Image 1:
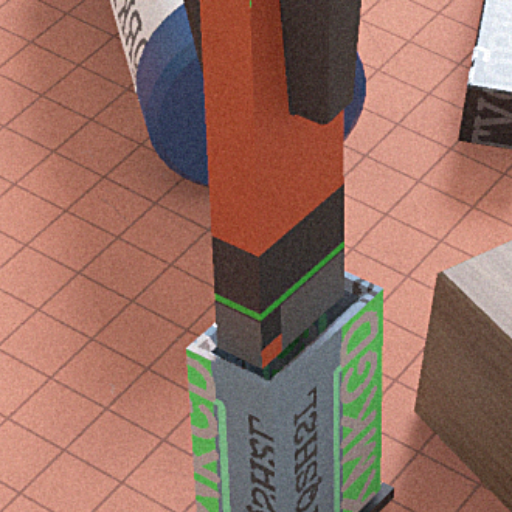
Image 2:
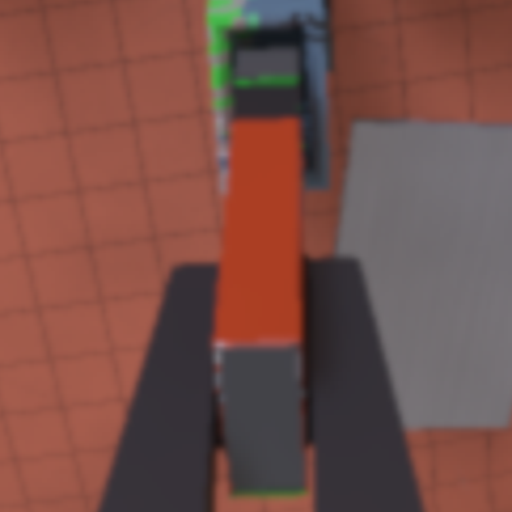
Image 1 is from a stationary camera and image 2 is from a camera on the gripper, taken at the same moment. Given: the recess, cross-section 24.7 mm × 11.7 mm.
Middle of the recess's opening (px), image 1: (286, 317)
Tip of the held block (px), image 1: (281, 321)
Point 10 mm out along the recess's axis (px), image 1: (285, 269)
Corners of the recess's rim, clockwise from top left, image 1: (209, 345), (302, 264), (360, 290), (268, 374)
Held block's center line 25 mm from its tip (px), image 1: (278, 196)
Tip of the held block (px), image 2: (271, 115)
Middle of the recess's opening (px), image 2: (270, 106)
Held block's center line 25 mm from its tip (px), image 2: (269, 200)
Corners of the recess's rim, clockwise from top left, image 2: (226, 33), (305, 29), (313, 176), (237, 179)
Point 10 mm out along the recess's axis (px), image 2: (269, 138)
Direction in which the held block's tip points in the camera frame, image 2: [0.03, -0.38, 0.92]
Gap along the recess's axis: 0 mm
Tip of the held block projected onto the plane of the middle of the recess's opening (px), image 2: (271, 114)
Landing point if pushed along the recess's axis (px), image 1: (281, 322)
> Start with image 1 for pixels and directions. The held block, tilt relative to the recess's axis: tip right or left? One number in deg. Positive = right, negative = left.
0
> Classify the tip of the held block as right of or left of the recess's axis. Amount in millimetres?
1 mm left
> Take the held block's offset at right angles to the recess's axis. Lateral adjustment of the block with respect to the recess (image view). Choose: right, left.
Right
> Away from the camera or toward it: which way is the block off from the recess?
toward
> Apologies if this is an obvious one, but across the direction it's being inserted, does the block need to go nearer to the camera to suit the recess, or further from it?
further
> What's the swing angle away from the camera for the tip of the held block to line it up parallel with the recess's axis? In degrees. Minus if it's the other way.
0
